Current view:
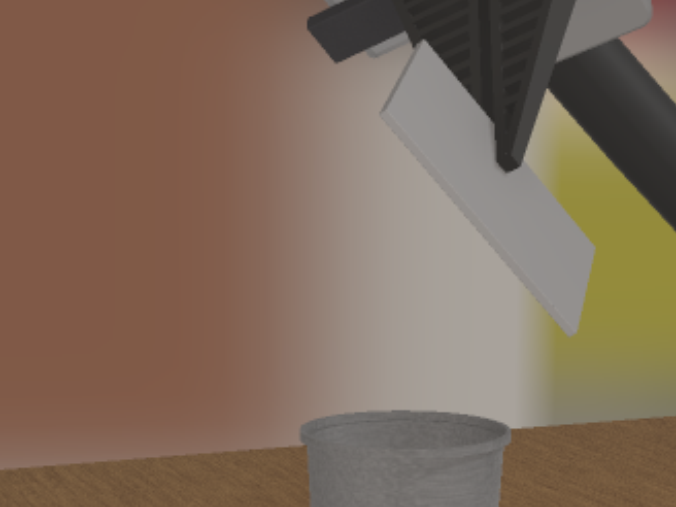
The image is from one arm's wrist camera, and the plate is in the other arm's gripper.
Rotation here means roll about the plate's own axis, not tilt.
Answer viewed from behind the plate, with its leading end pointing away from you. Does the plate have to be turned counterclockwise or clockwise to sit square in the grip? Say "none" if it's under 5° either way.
Counterclockwise

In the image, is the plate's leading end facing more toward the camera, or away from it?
Toward
